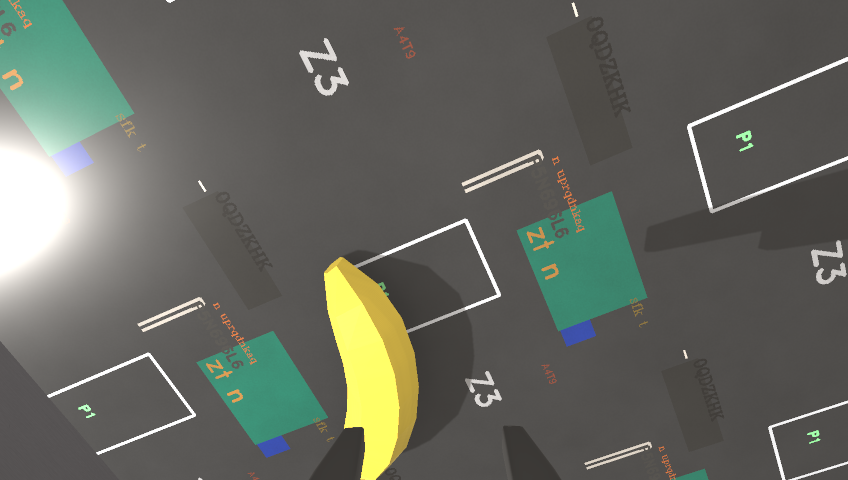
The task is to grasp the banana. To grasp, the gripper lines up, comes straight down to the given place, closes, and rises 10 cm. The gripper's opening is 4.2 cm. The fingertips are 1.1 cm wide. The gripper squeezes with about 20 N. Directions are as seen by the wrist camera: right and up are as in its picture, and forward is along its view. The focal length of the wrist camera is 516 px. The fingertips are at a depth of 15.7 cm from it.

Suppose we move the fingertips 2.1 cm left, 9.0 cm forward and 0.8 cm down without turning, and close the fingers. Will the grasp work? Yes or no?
Yes

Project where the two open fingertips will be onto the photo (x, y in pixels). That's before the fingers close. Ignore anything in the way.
(342, 383) and (430, 382)

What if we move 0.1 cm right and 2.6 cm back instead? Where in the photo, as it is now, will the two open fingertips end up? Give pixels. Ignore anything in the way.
(357, 477) and (522, 476)

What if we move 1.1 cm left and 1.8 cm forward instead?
(338, 418) and (462, 416)
